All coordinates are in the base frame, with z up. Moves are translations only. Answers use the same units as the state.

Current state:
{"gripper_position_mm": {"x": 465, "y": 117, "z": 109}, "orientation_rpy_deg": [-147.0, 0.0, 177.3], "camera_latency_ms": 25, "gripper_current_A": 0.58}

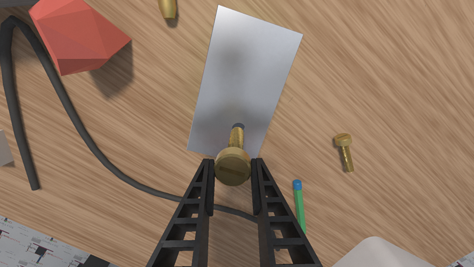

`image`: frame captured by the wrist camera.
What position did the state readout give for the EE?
{"x": 465, "y": 117, "z": 109}
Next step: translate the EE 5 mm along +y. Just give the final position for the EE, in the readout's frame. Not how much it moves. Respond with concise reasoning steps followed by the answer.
Now at {"x": 465, "y": 117, "z": 109}
Move by {"x": 0, "y": 5, "z": 0}
x: 465 + 0 = 465
y: 117 + 5 = 122
z: 109 + 0 = 109
Answer: {"x": 465, "y": 122, "z": 109}
